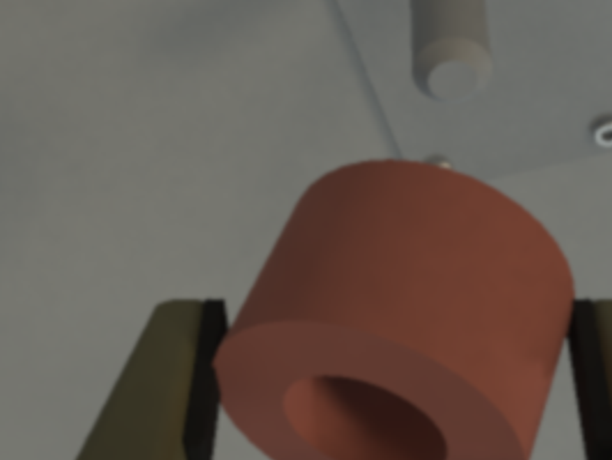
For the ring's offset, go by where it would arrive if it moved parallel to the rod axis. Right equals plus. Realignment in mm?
3 mm

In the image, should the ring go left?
No

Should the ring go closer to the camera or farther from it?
Farther

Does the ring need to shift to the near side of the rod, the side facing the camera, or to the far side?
far

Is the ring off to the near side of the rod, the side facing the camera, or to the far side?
near

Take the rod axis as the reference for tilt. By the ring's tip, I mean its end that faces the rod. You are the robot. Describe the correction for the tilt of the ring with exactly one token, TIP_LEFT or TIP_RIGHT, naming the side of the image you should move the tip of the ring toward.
TIP_LEFT
